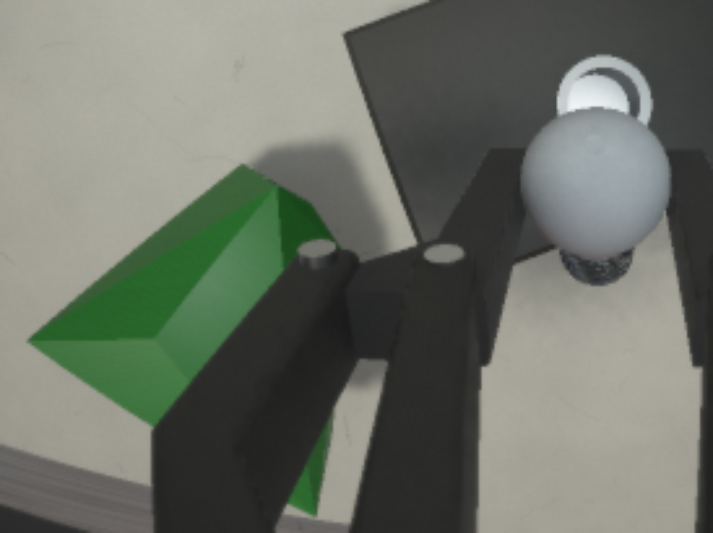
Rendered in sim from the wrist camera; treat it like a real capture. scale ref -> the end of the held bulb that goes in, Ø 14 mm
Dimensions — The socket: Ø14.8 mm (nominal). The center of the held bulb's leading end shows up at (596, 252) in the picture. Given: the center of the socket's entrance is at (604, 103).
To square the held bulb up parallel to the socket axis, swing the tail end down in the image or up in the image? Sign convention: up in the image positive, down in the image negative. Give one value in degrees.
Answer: -29
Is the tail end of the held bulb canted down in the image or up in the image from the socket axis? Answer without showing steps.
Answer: up
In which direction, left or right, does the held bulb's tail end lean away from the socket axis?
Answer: left
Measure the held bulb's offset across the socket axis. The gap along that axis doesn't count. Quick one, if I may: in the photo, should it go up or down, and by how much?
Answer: Up, 28.8 mm
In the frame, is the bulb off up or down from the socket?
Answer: down
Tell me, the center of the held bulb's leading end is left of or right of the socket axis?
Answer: left
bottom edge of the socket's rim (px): (604, 139)
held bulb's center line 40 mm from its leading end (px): (595, 146)
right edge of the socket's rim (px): (640, 103)
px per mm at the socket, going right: 4.9
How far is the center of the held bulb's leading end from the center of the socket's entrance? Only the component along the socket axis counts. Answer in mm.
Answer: Unclear when looking along the axis: probably 8 to 25 mm. A look from the side would help.
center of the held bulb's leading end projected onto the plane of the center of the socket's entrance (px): (589, 246)
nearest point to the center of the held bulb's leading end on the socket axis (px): (613, 99)
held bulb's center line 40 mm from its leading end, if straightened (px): (635, 286)
